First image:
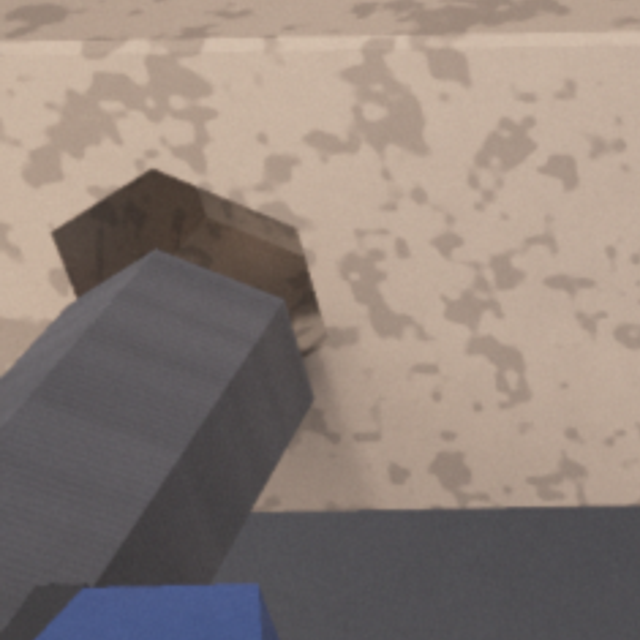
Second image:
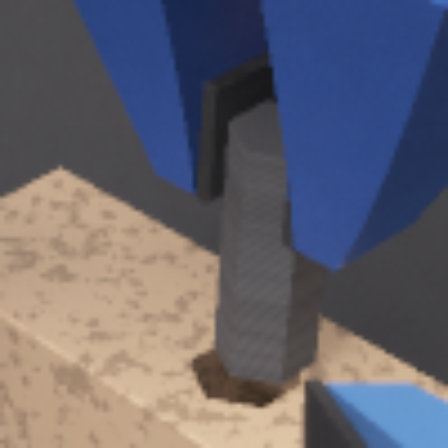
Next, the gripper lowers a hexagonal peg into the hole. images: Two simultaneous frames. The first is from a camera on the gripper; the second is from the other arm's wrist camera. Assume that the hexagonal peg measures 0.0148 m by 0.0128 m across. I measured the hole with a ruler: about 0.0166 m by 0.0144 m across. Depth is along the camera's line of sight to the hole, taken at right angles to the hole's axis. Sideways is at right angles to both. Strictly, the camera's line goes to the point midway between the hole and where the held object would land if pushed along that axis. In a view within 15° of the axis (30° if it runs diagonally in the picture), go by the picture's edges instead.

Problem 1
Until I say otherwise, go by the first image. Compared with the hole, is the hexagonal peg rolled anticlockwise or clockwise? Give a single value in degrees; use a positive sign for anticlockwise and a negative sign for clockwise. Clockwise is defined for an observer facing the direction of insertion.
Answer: 1

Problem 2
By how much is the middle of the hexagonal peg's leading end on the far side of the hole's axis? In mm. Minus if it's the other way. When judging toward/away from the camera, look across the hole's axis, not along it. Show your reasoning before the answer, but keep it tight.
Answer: The first image: tip at (194, 353), hole at (193, 289)
The second image: tip at (264, 353), hole at (245, 372)
Let g be the gap along the axis, d the offset away from the first image's camera, and s the offset to the right in the first image
s ≈ 2.2 mm
In the first image it looks 3.1 mm out along the axis: 0.67 g + 0.74 d - 0.01 s = 3.1
In the second image it looks 2.4 mm across the axis (right is positive): 0.99 d - 0.14 s = 2.4
Solving: g = 1.6 mm, d = 2.7 mm
So: 2.7
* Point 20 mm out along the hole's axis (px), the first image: (8, 525)
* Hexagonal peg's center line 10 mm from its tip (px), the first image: (113, 464)
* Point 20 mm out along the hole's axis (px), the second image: (255, 256)
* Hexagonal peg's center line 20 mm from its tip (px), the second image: (274, 236)
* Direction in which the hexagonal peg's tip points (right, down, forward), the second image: [0.02, 0.75, 0.67]
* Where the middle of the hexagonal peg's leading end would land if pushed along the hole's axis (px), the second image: (263, 362)
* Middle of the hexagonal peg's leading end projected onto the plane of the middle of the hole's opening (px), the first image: (206, 336)

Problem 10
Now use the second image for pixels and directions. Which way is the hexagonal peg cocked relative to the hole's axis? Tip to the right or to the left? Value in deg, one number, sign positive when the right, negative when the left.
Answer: 0
